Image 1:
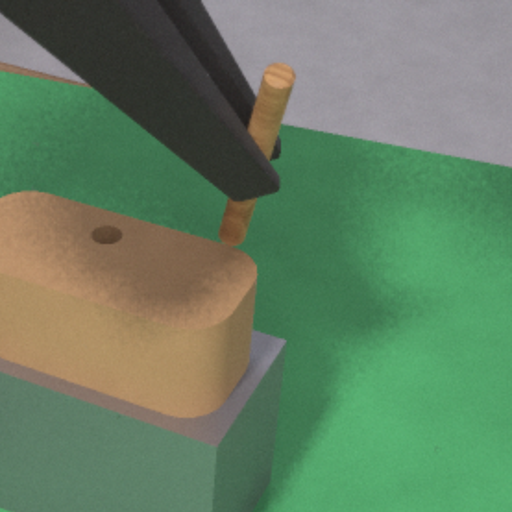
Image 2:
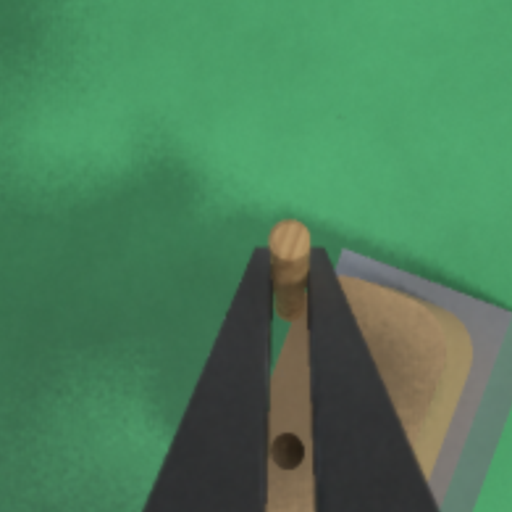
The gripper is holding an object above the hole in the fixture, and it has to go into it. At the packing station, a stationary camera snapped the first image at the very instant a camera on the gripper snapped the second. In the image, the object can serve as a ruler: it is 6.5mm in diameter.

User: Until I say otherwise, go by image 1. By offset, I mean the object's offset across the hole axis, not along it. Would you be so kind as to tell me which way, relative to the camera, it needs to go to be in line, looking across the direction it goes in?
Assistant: Away from the camera

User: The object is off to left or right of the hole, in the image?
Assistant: Right

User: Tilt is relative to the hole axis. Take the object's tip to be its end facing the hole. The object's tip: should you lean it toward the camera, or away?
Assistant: toward

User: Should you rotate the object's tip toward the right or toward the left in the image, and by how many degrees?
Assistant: Toward the right, 6°

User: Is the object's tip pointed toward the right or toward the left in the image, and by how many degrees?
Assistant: Toward the left, 6°

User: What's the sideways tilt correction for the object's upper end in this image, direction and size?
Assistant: Left, 6°
